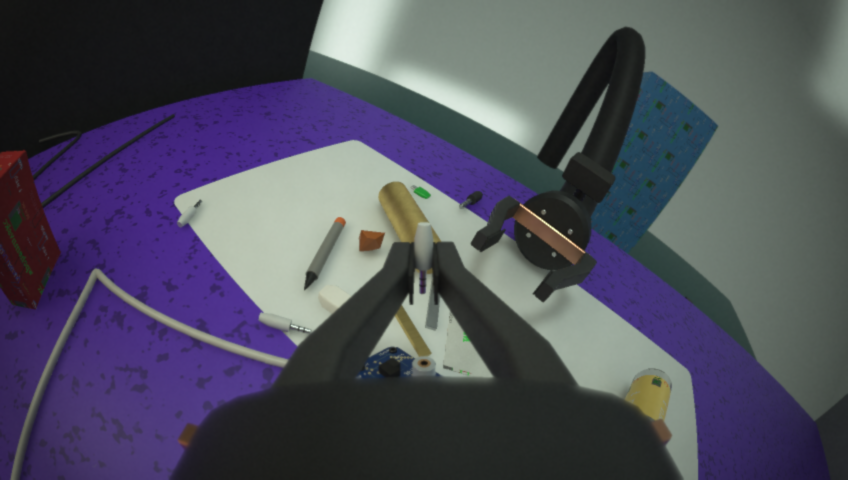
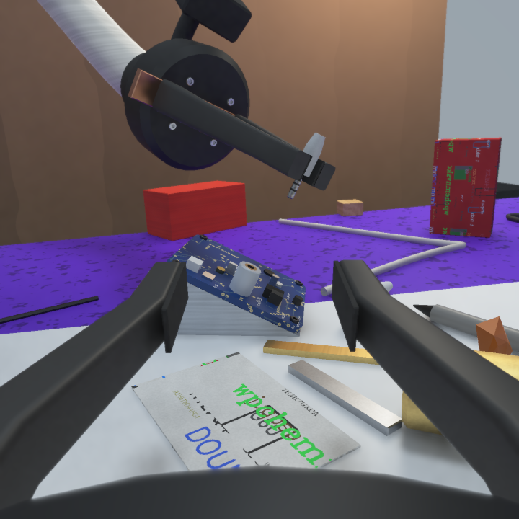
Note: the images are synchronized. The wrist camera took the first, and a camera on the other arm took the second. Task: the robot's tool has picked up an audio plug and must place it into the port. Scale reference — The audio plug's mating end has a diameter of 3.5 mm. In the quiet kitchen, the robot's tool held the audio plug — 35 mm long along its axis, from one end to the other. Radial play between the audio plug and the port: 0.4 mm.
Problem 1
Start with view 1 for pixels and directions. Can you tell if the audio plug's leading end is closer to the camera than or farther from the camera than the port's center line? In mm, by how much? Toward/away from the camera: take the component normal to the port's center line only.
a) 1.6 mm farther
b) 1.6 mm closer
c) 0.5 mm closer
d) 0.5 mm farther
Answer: a

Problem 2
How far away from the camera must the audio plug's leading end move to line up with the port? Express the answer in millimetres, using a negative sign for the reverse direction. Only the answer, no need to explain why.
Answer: -1.6

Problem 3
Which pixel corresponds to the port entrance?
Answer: (424, 363)

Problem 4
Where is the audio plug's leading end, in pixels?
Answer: (422, 293)

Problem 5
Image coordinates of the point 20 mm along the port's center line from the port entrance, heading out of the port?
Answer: (425, 334)

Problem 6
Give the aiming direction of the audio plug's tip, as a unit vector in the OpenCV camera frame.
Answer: [-0.02, 0.94, 0.33]

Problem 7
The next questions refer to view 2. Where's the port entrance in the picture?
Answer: (250, 267)

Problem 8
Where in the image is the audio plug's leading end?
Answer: (289, 197)

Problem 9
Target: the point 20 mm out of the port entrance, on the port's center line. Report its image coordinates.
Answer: (266, 234)

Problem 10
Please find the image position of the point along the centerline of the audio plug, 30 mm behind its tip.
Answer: (316, 143)

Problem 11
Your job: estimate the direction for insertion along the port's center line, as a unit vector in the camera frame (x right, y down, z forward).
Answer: [-0.42, 0.86, 0.30]

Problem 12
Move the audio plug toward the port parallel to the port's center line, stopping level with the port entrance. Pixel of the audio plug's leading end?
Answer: (255, 268)

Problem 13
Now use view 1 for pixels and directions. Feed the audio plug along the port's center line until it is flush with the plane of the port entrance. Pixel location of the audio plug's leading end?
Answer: (420, 361)
